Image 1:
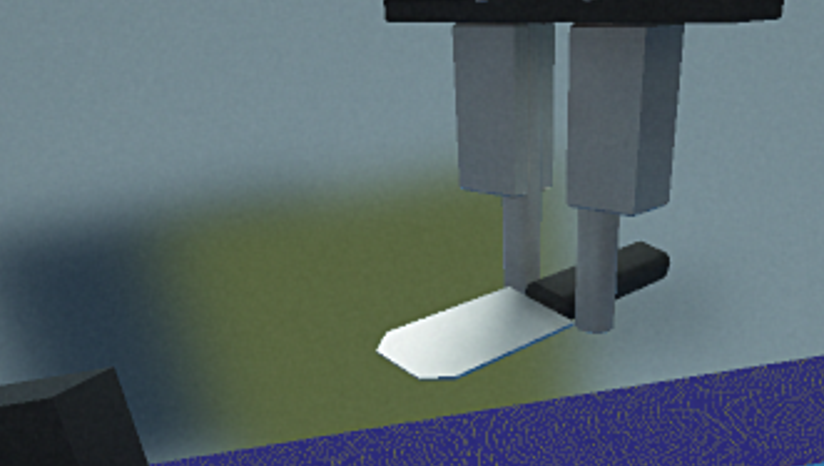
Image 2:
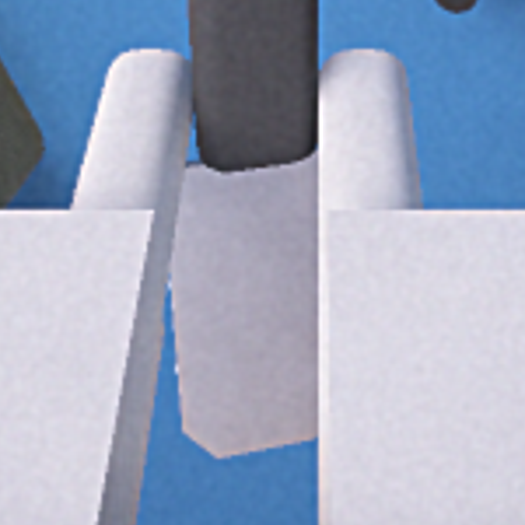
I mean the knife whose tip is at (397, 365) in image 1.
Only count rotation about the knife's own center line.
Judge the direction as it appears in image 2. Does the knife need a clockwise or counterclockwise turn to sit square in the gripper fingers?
Clockwise
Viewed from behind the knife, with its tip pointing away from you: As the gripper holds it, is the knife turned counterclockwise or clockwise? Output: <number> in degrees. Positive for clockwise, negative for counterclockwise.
-13
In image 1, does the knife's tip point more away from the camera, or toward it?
Toward
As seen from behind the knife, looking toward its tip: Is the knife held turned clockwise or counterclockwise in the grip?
Counterclockwise
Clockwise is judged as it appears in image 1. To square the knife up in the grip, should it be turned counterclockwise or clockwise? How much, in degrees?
13° counterclockwise
